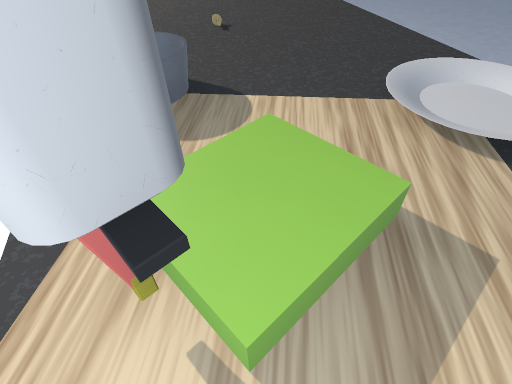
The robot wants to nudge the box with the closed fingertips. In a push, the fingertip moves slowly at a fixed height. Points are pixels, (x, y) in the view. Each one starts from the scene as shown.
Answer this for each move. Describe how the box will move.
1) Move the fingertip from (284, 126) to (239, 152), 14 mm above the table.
It slides, and turns counterclockwise by about 15° (seen from above).
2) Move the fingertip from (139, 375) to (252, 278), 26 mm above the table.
It slides, and turns counterclockwise by about 10° (seen from above).
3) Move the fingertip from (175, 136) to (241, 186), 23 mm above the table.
It slides along with almost no turn.
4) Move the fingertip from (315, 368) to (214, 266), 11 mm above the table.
It slides, and turns clockwise by about 25° (seen from above).
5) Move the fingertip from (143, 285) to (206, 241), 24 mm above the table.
It slides along with almost no turn.
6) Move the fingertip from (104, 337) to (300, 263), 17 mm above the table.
It slides, and turns counterclockwise by about 30° (seen from above).
